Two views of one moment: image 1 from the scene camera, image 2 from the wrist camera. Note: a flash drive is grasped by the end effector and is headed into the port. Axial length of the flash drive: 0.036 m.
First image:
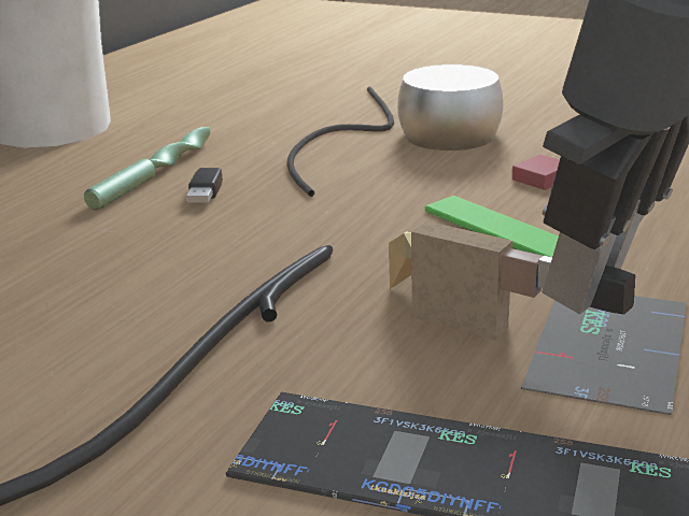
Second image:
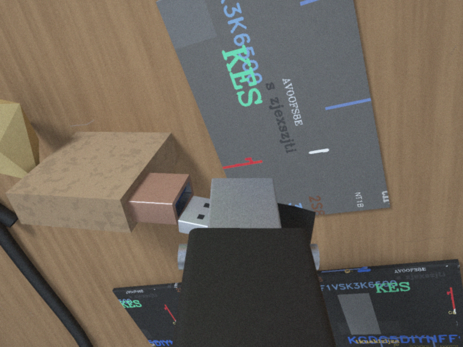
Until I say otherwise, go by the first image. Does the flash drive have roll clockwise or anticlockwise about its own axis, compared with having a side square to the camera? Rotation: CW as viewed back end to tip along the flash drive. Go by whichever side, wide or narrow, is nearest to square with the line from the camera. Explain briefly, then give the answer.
Across its tip, its midline runs from (540, 285) to (541, 257)
Square to the camera, that would run from (536, 286) to (544, 256)
So it's rolled about 29° anticlockwise
Answer: anticlockwise

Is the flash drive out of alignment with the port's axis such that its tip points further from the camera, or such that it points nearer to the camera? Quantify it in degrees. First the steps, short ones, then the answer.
If it were straight, the flash drive would be seen about 71° from end-on
It's seen about 63° from end-on
Its back end leans 71 - 63 = 8° nearer to the camera, so its tip points further from the camera
Answer: further, 8°

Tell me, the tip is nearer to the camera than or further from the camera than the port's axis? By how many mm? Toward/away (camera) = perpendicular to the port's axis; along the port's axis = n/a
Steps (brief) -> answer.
The first image: tip at (540, 271), port at (538, 276)
The second image: tip at (186, 213), port at (183, 198)
Let g be the gap along the axis, d the offset away from the first image's camera, and s the offset downward in the first image
s ≈ -2.2 mm
In the first image it looks 0.3 mm out along the axis: 0.94 g + 0.33 d = 0.3
In the second image it looks 4.2 mm across the axis (down is positive): -0.99 d - 0.17 s = 4.2
Solving: g = 1.7 mm, d = -3.9 mm
Answer: nearer, 3.9 mm
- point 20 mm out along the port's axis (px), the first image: (587, 288)
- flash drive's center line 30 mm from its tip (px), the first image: (612, 290)
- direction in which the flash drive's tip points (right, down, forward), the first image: [-0.76, -0.22, 0.61]
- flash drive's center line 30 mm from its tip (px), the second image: (287, 233)
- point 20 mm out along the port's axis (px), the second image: (249, 202)
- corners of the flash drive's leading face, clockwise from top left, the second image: (193, 195), (193, 206), (178, 232), (177, 220)
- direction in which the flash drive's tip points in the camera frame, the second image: [-0.96, -0.16, 0.23]
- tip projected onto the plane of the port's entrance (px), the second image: (180, 212)
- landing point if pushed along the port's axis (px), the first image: (536, 270)
